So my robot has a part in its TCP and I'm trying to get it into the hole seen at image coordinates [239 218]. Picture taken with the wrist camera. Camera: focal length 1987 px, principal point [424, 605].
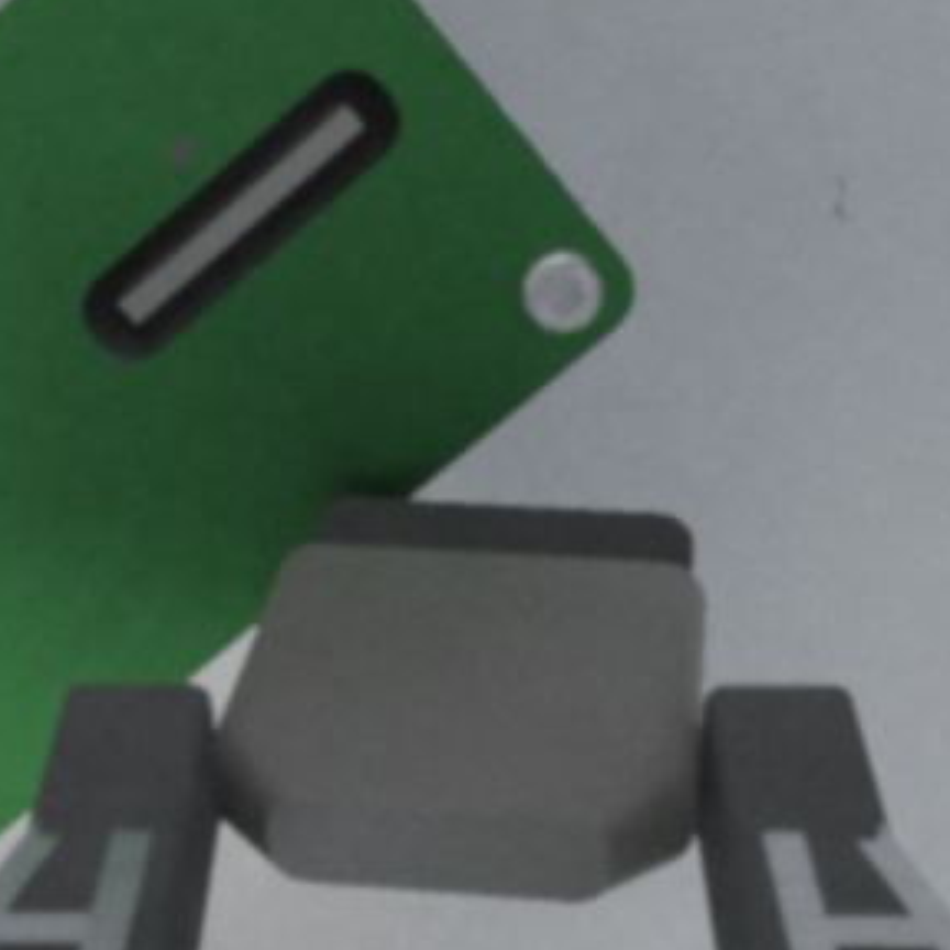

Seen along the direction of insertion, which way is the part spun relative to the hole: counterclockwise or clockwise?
It's spun clockwise.
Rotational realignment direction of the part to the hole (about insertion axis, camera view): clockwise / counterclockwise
counterclockwise
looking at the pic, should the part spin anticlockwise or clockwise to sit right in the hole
anticlockwise
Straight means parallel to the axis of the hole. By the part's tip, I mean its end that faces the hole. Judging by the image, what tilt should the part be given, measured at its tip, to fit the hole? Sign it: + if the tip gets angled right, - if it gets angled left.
-12°
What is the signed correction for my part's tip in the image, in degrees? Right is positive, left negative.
-12°
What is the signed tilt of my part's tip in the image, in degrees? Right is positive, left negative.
12°
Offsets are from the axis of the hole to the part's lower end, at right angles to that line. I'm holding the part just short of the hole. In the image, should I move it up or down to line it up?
up
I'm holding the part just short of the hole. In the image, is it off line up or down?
down
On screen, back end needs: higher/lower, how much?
Higher, 12°
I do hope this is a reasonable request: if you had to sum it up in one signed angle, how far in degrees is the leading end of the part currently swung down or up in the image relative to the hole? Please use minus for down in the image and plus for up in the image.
+12°
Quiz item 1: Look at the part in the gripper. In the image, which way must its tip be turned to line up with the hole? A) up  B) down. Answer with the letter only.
B
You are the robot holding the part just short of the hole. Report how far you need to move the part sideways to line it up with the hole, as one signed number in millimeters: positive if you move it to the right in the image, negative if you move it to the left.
-20.7 mm
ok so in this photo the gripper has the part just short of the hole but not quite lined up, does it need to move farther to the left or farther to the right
farther to the left
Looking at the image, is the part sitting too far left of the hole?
No
